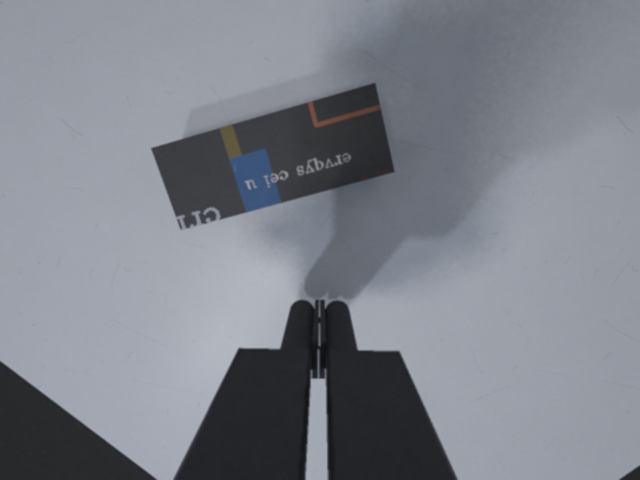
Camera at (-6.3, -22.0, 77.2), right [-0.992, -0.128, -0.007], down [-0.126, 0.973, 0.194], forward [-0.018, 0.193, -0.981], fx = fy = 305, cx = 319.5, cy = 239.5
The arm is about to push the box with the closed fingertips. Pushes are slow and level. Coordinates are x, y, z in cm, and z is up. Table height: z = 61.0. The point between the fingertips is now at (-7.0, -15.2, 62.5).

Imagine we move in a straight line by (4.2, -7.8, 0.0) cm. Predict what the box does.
It slides, and turns clockwise by about 20° (seen from above).

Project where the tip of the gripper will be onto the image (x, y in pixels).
(251, 146)

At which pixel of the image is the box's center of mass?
(277, 161)
